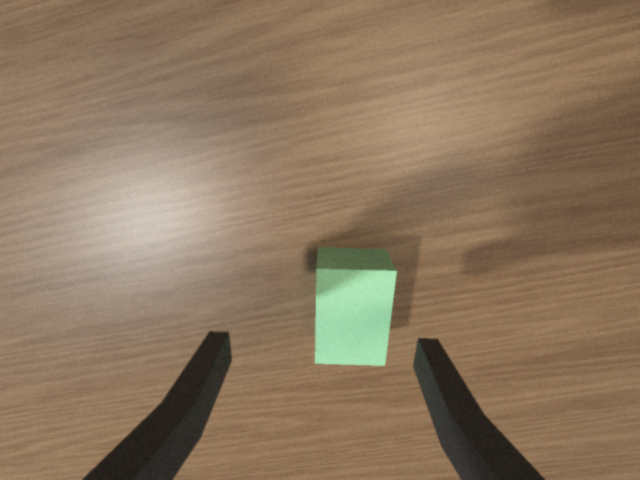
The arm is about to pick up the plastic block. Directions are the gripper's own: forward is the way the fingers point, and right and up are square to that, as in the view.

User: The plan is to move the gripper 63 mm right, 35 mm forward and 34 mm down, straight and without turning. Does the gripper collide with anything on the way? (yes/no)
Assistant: yes

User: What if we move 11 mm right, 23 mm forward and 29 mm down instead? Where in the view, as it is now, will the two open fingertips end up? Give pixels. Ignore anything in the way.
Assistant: (276, 363) and (416, 368)

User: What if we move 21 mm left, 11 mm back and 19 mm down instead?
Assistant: (162, 413) and (352, 420)
